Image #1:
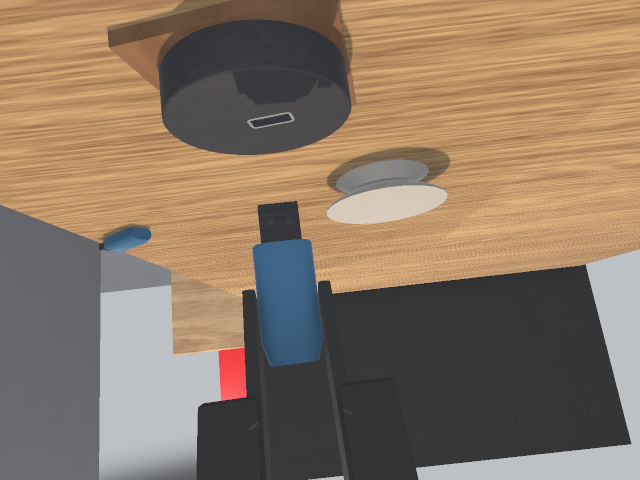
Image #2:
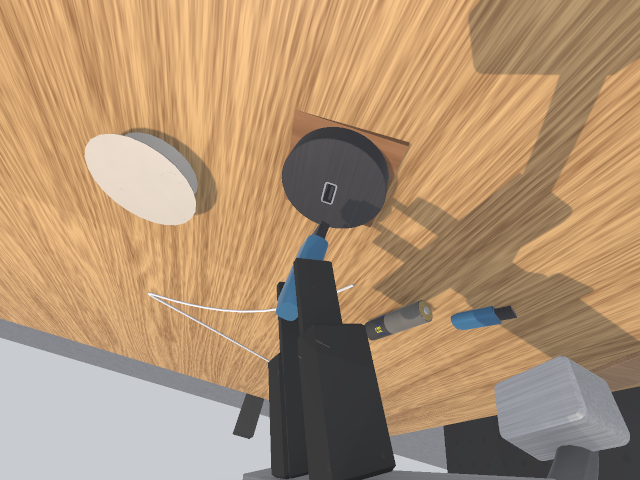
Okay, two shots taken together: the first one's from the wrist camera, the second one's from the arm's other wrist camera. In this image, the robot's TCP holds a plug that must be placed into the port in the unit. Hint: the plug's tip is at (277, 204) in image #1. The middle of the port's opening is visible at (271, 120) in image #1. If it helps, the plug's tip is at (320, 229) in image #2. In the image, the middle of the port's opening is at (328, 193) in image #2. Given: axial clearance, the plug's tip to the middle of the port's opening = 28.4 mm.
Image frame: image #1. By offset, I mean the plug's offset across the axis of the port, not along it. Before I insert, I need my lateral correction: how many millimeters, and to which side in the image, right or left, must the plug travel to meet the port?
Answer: 1 mm, right
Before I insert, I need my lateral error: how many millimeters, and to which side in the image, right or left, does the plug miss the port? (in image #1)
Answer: 1 mm, left
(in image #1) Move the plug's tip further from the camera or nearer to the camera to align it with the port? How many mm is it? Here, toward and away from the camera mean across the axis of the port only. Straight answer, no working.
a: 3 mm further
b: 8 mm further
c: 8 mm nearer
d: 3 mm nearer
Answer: a
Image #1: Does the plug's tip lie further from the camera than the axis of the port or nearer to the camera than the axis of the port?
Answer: nearer
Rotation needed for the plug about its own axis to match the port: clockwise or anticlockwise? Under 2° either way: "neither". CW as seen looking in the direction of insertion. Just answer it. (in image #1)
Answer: anticlockwise
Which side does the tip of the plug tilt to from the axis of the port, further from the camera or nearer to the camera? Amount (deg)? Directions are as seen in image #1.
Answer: 0°
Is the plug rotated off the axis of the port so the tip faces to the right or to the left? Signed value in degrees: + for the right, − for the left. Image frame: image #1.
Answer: 0
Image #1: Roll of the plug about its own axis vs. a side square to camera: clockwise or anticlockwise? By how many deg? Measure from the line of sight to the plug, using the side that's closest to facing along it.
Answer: 0°
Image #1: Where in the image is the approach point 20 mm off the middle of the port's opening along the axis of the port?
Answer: (277, 180)
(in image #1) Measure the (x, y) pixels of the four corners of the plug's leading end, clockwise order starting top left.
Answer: (257, 204), (297, 200), (297, 204), (258, 208)
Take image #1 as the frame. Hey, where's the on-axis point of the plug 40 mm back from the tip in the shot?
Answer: (292, 338)
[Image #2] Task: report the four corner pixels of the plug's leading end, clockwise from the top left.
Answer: (321, 219), (330, 224), (319, 238), (311, 233)
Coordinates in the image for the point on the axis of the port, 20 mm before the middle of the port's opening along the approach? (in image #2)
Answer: (319, 216)
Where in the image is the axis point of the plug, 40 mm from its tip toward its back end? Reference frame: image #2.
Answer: (294, 297)
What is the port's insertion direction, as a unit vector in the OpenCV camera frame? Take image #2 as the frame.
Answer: [0.25, -0.68, 0.69]
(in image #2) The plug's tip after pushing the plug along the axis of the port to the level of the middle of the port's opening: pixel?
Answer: (334, 195)
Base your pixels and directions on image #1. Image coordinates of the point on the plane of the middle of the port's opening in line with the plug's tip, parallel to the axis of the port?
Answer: (267, 116)
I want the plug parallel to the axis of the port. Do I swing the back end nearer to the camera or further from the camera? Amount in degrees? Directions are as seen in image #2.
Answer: 0°
